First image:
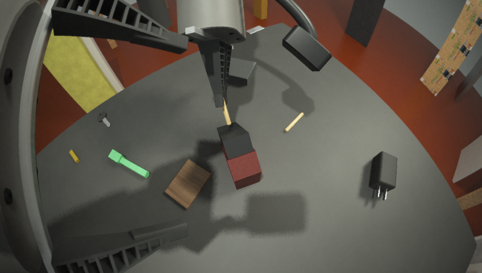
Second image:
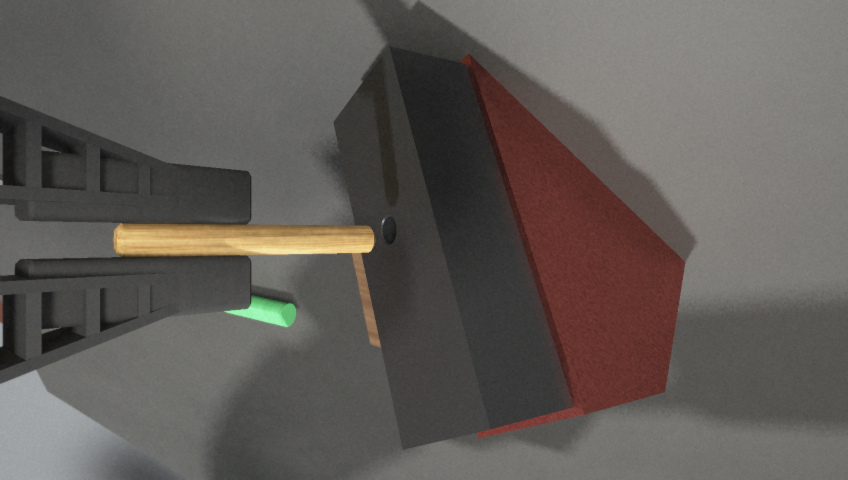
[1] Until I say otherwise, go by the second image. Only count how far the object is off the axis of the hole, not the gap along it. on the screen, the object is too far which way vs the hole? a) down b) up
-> a
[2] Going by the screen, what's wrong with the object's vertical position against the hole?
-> It's low
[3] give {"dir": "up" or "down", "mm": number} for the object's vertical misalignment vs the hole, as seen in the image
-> {"dir": "down", "mm": 1.8}
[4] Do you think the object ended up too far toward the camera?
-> Yes
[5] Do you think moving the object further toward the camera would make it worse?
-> Yes
